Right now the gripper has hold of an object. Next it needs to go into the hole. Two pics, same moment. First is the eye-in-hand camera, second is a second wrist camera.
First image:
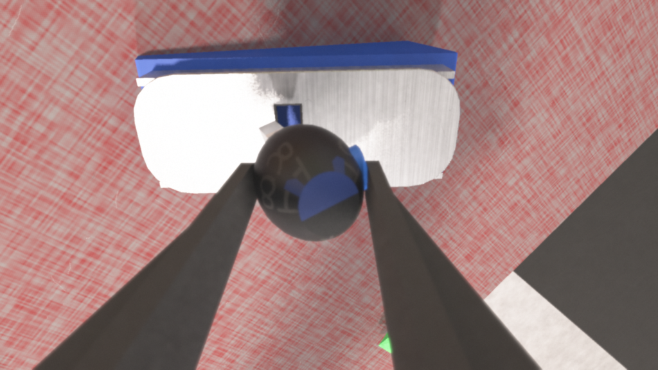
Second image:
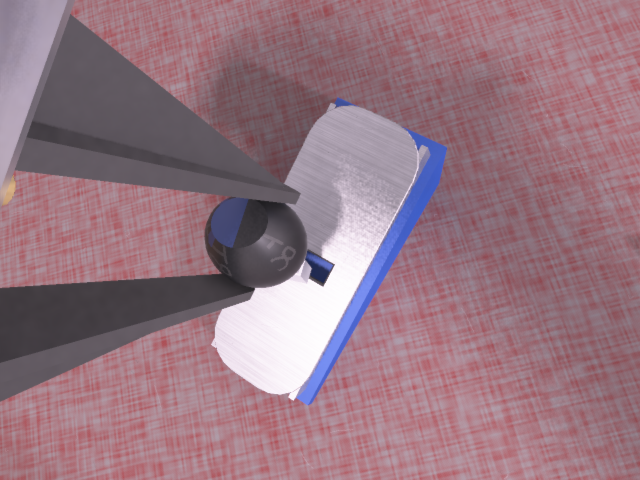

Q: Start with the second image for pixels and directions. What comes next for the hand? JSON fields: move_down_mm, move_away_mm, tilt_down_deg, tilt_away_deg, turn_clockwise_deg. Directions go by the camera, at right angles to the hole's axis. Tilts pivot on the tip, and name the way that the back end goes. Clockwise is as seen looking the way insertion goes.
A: {"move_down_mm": -3.3, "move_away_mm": -3.0, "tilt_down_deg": 18, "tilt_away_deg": 8, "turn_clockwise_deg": 18}

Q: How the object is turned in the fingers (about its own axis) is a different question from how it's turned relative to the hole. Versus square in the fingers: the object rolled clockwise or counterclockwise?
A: counterclockwise
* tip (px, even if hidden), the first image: [276, 148]
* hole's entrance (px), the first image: [289, 134]
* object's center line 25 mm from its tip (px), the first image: [294, 167]
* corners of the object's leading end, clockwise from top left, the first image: [258, 128], [273, 121], [293, 167], [278, 174]
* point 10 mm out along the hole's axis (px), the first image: [288, 142]
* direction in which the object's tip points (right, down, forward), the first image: [-0.37, -0.34, 0.87]
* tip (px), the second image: [285, 271]
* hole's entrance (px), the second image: [304, 261]
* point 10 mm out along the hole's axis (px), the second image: [297, 262]
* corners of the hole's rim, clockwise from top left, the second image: [286, 239], [332, 265], [322, 284], [277, 258]
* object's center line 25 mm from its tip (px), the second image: [269, 253]
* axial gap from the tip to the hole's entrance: 0.018 m
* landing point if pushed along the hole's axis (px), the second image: [299, 269]
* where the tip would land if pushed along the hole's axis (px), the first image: [279, 133]

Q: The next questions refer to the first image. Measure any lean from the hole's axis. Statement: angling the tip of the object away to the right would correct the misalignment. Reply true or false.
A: true
